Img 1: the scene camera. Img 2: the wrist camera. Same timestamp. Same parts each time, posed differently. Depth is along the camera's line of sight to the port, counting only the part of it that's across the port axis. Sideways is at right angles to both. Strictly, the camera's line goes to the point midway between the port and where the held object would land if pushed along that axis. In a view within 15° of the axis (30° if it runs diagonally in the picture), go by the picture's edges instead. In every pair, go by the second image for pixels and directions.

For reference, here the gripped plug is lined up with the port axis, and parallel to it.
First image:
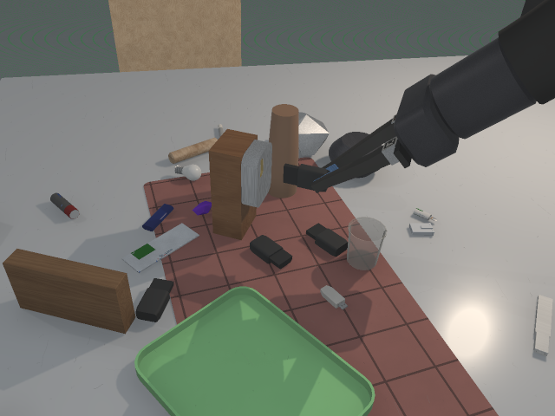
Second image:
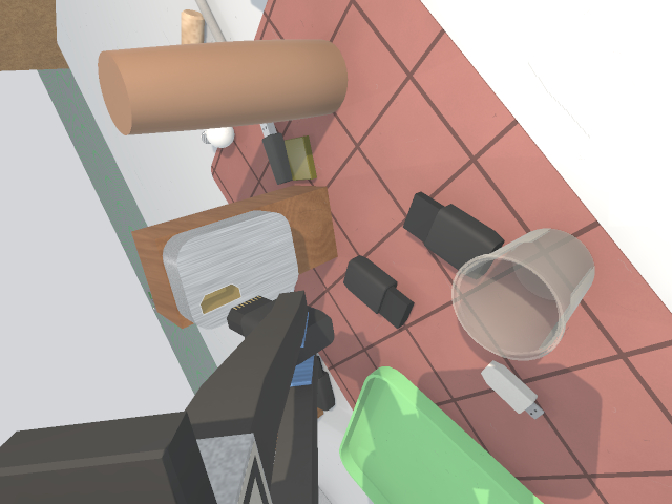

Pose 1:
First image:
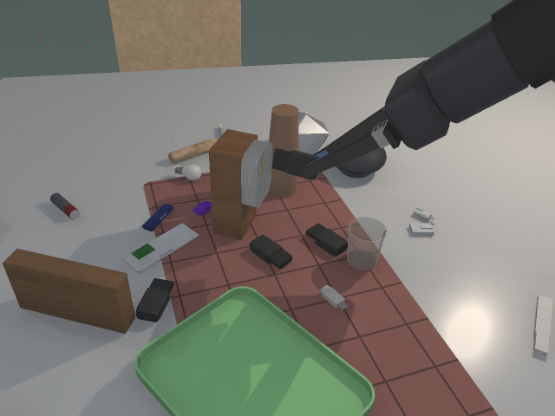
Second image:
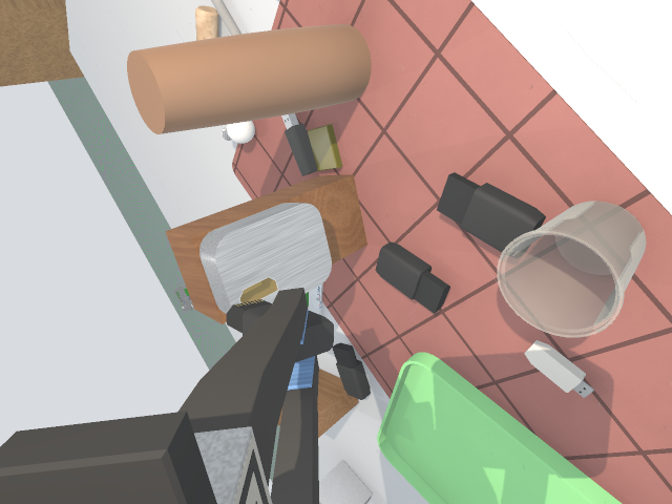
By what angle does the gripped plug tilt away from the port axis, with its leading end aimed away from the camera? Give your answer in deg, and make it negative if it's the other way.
-2.1
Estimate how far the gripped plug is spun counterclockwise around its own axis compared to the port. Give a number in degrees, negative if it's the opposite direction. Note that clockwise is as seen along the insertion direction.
-17.4
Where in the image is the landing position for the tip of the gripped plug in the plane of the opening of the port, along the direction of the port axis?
(233, 304)

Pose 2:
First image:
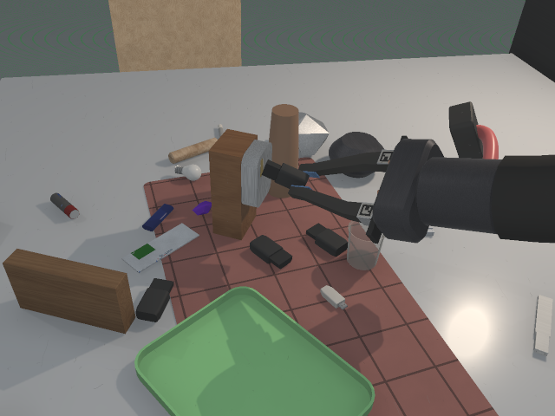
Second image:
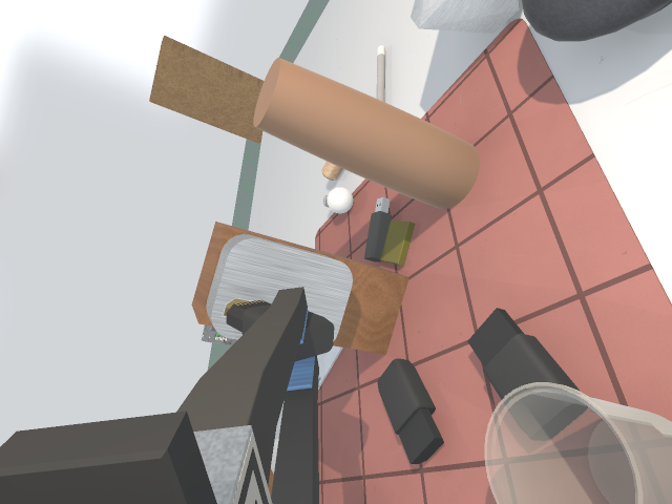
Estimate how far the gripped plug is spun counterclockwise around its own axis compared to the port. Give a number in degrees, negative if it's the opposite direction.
14.2
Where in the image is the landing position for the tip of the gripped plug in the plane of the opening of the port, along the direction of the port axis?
(245, 308)
